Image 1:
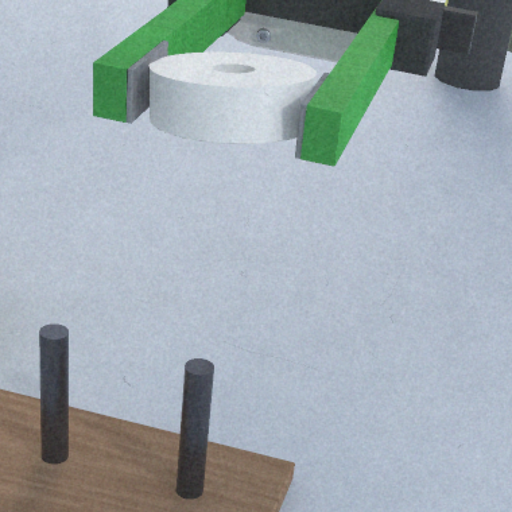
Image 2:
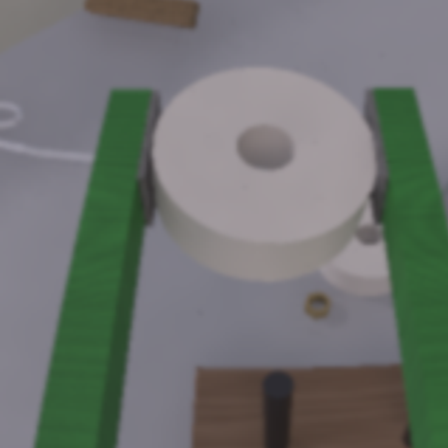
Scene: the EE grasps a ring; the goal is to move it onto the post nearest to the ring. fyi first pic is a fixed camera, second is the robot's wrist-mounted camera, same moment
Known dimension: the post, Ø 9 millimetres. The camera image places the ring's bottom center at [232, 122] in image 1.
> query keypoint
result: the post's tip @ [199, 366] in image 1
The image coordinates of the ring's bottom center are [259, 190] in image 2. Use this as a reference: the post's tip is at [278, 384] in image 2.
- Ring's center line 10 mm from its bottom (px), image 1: [233, 83]
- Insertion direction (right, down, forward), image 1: [-0.12, 0.85, 0.52]
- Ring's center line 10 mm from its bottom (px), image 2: [264, 159]
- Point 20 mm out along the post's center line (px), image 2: [279, 351]
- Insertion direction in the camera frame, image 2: [0.01, 0.79, 0.61]
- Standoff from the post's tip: 80.9 mm
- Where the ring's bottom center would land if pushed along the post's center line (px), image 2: [261, 371]
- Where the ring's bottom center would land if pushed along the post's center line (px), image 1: [210, 377]

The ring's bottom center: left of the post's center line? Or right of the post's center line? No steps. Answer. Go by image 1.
Right

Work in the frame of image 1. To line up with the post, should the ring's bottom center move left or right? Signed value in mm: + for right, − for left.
-3.4

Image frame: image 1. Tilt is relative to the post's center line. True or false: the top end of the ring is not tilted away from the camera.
False

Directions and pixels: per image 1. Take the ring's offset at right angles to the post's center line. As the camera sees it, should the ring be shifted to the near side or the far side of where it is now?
the far side

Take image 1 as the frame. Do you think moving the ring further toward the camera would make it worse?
Yes

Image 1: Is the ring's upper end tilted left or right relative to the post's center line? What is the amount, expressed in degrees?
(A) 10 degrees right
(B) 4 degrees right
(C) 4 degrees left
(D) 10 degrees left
C

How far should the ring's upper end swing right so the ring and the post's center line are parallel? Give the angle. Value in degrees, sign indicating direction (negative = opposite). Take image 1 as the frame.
+4

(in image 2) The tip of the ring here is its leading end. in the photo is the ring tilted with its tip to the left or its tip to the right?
left

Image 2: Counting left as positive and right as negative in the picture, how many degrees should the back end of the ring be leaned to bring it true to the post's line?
5°

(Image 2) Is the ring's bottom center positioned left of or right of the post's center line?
Left

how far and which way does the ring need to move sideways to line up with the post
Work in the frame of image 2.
4.8 mm right
